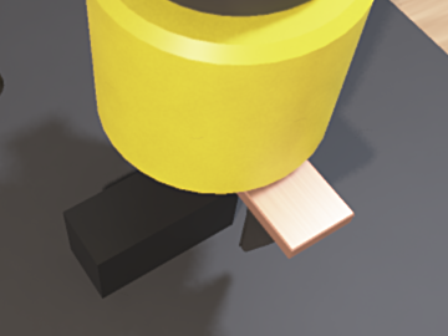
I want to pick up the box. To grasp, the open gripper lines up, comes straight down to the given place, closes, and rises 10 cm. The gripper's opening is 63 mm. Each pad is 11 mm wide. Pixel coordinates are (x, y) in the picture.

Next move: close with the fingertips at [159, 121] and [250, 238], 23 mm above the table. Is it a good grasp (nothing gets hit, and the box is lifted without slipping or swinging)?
Yes
